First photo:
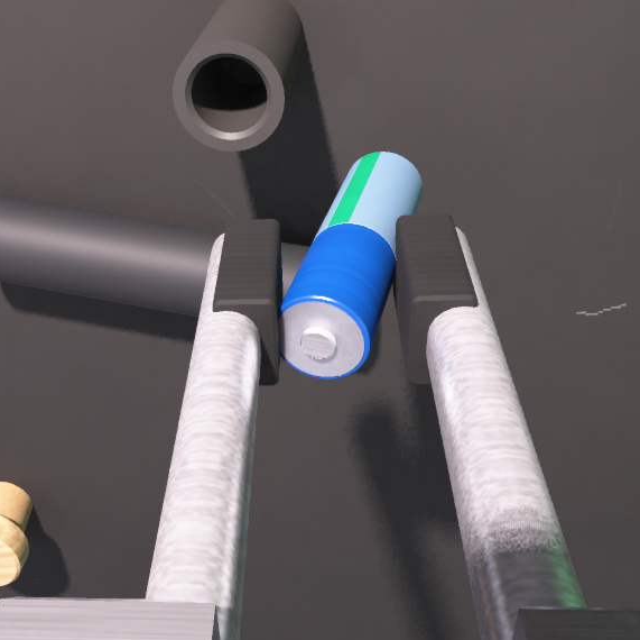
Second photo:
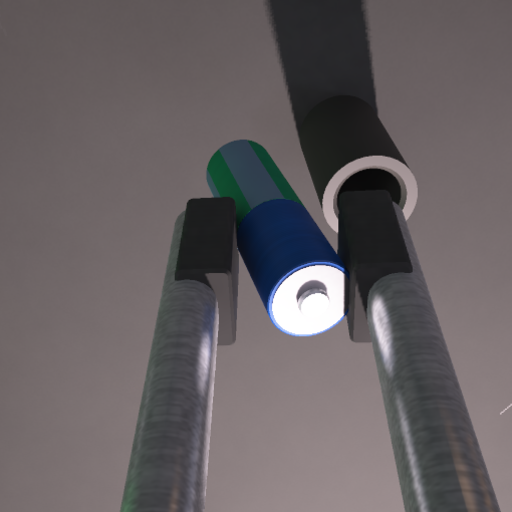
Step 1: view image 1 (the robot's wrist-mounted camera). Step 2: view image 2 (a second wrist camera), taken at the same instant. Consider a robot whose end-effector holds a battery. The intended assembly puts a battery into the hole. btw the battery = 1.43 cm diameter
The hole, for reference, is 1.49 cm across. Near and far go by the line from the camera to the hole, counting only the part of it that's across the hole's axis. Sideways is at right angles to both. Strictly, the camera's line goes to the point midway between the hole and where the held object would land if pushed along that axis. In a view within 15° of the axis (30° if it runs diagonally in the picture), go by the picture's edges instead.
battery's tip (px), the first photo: [384, 186]
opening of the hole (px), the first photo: [228, 97]
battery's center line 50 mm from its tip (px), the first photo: [319, 340]
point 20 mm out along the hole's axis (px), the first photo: [208, 138]
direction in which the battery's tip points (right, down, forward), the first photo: [0.32, -0.57, 0.76]
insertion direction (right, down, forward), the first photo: [0.17, -0.58, 0.80]
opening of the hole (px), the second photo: [369, 199]
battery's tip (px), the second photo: [238, 171]
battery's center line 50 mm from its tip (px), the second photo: [312, 300]
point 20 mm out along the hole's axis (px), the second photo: [390, 243]
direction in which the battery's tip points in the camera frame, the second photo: [-0.18, -0.55, 0.82]
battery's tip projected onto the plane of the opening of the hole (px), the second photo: [236, 154]
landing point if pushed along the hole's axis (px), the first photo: [384, 167]
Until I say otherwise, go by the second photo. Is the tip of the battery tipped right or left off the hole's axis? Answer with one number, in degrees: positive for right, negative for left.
-9
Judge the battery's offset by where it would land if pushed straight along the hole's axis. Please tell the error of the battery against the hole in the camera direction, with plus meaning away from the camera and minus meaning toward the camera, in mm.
-21.9 mm
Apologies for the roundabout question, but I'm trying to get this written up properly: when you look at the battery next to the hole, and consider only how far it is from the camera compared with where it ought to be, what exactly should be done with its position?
Move it farther from the camera
